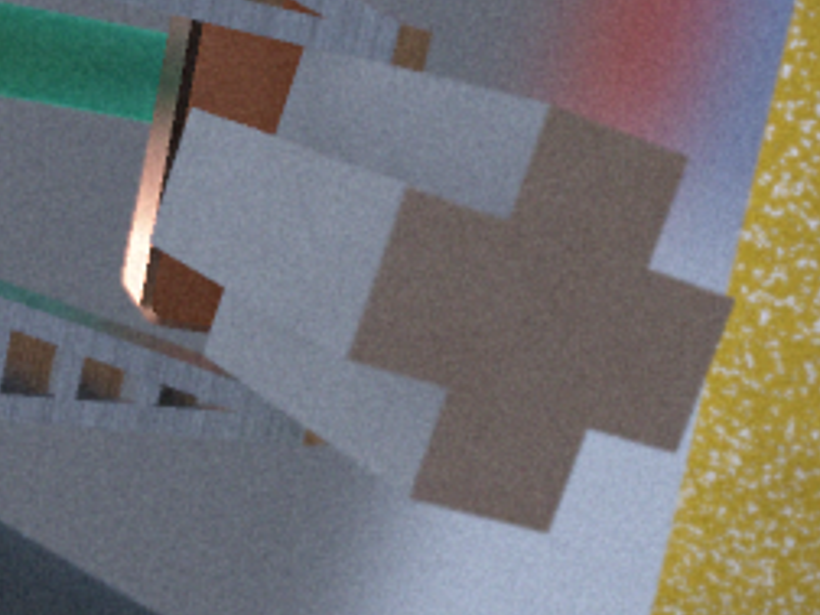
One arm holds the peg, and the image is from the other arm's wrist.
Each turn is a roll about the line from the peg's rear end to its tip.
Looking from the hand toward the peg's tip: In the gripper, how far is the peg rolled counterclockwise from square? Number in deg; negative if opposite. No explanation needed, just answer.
6
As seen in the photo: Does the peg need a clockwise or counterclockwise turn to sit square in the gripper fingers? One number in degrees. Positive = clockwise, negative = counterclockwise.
-6
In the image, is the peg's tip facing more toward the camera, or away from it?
toward
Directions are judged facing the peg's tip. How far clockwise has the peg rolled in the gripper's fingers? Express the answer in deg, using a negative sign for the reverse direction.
6
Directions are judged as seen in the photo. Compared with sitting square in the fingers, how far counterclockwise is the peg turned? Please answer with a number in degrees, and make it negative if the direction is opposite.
-6
